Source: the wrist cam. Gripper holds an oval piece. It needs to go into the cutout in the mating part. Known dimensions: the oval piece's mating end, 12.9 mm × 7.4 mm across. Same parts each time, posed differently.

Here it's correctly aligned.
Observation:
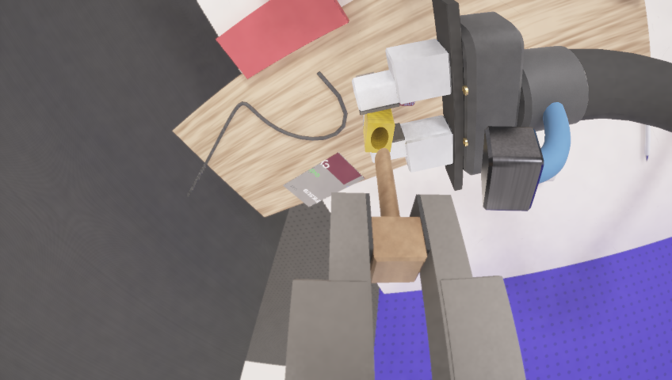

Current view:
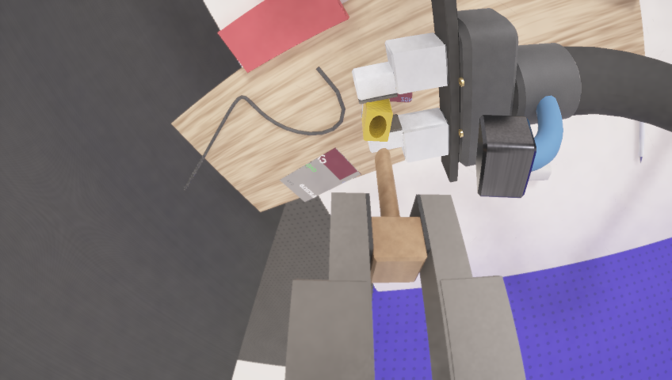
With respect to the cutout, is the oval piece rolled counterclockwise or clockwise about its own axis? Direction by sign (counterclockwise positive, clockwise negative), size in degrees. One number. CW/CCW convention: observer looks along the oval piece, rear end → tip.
+1
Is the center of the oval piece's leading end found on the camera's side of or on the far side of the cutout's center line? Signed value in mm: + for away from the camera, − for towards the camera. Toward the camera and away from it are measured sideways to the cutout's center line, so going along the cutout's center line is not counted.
+1.6
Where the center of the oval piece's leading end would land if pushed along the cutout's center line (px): x=378, y=129

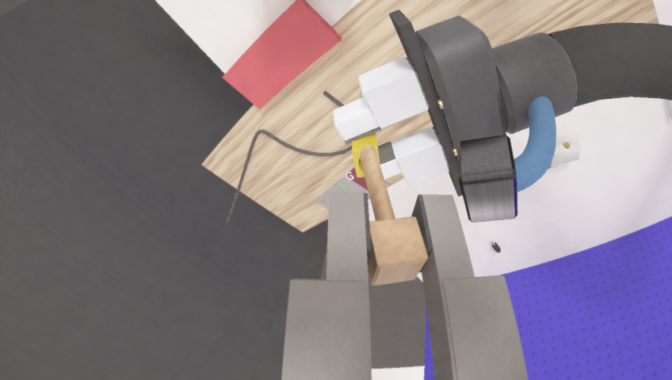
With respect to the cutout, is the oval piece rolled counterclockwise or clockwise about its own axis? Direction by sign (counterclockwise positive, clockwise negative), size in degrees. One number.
-12
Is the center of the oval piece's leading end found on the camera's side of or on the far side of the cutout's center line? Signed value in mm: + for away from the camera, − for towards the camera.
-18.4
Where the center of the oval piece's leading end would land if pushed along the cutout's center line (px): x=365, y=136

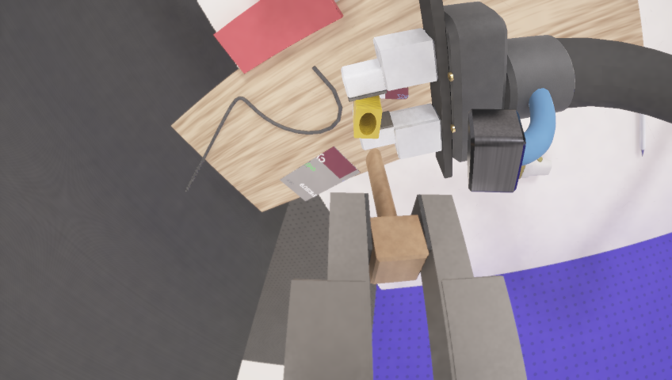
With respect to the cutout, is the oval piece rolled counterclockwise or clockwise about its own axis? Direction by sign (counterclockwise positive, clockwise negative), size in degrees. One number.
0
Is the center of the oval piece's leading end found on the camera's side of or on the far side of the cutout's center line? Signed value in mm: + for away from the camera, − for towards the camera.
+2.9
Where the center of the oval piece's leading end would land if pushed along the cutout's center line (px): x=369, y=128

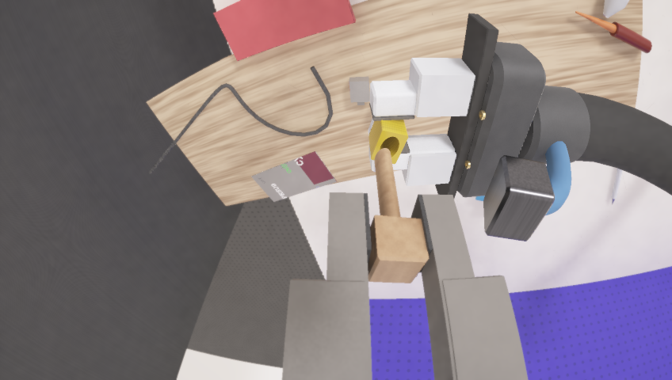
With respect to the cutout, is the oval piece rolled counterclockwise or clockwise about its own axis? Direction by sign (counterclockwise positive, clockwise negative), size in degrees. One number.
+5
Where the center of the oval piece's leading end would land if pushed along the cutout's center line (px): x=381, y=148

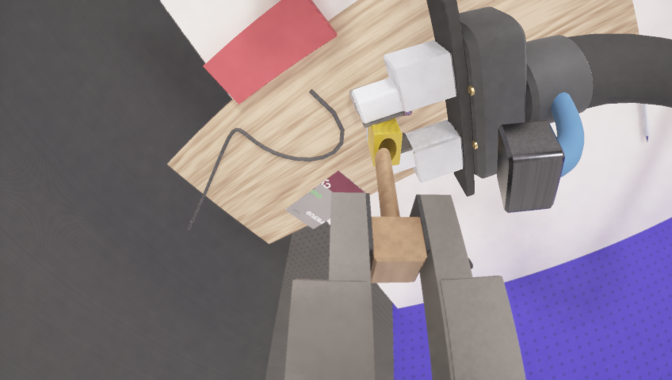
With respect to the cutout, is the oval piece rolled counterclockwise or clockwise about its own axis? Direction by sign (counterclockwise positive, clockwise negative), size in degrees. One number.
-4
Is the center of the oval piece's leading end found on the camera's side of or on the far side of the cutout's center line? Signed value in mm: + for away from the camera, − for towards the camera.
+0.4
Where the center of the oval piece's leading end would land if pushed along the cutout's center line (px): x=381, y=153

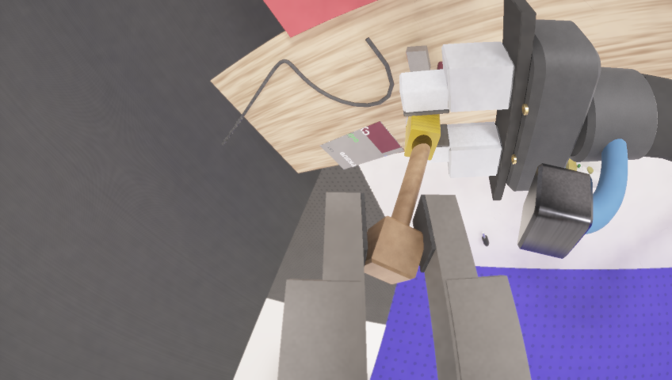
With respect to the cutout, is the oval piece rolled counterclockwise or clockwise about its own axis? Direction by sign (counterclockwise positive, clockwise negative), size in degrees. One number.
-18
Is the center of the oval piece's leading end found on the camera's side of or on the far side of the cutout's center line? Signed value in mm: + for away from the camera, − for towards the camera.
+2.2
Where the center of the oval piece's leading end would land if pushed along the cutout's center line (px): x=421, y=148

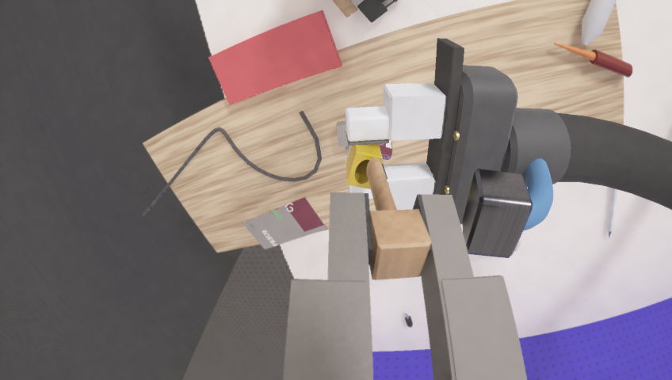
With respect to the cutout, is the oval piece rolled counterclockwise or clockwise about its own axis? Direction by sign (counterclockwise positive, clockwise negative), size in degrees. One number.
+12
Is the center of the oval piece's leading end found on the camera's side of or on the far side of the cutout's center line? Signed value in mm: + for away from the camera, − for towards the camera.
-3.1
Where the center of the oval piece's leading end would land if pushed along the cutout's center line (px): x=373, y=165
